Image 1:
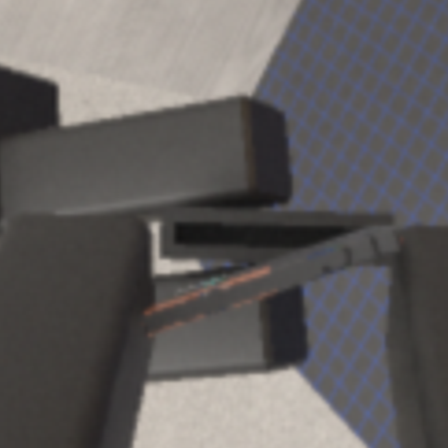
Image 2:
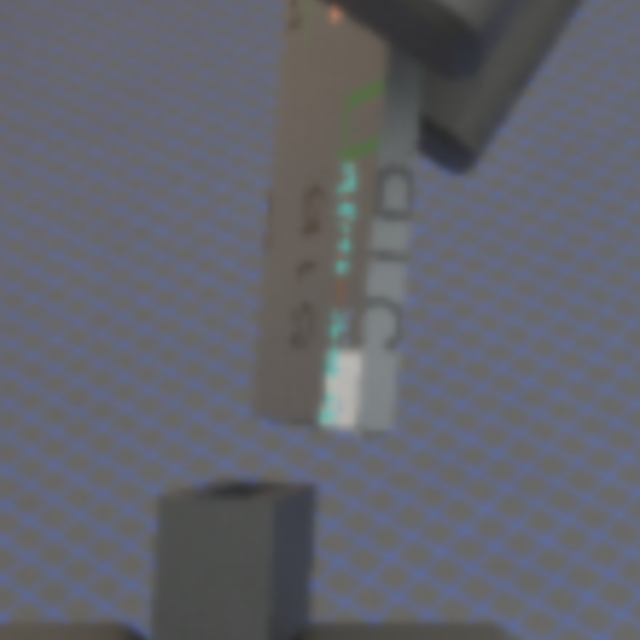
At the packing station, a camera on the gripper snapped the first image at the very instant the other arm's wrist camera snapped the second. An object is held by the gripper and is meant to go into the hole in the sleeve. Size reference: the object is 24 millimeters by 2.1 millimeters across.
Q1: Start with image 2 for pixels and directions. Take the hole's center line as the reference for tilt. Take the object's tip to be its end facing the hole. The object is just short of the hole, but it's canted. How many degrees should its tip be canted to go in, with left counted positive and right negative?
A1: -2°

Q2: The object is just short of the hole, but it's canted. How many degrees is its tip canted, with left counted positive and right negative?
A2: +2°

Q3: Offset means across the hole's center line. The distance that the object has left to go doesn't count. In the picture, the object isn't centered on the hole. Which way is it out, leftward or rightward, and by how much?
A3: Rightward, 3.8 mm

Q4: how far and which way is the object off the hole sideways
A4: 3.8 mm right
